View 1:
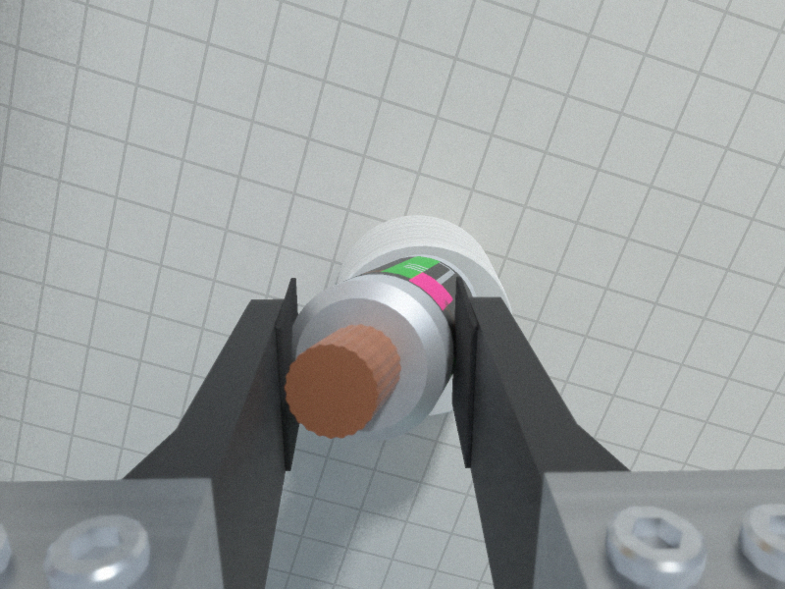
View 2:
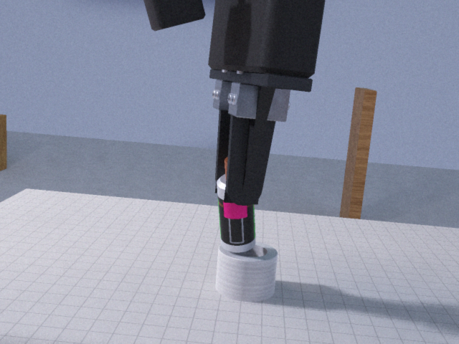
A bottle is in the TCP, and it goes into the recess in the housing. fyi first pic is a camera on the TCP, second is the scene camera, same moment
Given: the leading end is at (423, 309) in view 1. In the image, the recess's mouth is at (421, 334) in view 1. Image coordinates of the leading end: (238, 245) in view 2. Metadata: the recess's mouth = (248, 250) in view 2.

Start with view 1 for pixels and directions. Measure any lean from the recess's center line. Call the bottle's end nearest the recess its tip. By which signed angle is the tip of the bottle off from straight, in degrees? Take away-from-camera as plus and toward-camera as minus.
+12°
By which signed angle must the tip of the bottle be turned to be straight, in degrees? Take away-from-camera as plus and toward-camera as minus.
-12°
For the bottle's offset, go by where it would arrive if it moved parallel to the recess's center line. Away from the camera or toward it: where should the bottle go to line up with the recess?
Away from it
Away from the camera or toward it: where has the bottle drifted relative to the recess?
Toward it
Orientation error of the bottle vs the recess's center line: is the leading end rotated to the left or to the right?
right
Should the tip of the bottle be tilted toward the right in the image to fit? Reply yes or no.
no
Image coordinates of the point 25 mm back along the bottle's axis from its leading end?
(395, 334)
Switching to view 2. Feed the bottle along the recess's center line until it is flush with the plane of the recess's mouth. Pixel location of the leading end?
(238, 249)
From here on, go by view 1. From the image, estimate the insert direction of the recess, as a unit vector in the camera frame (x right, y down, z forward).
[-0.01, -0.32, 0.95]
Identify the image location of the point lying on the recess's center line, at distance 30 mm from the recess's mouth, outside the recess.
(429, 407)
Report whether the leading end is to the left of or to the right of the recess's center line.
right
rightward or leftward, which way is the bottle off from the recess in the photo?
rightward
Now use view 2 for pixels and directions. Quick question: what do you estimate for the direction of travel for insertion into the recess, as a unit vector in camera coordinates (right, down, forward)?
[-0.08, 0.98, 0.20]
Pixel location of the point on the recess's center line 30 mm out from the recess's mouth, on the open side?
(252, 202)
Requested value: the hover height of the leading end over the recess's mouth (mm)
3
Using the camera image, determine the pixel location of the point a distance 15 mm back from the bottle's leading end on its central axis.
(237, 224)
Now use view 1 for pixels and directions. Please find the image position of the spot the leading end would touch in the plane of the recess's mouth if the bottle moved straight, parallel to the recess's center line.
(423, 303)
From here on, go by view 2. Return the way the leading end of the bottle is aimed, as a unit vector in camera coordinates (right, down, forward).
[0.05, 0.89, 0.45]
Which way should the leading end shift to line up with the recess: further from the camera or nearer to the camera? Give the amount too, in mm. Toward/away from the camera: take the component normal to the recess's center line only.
2 mm further
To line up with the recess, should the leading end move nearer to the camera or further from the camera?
further
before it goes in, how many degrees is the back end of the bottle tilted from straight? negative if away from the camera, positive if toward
+16°
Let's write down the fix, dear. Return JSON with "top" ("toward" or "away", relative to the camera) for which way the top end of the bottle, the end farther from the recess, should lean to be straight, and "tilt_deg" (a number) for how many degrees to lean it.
{"top": "away", "tilt_deg": 16}
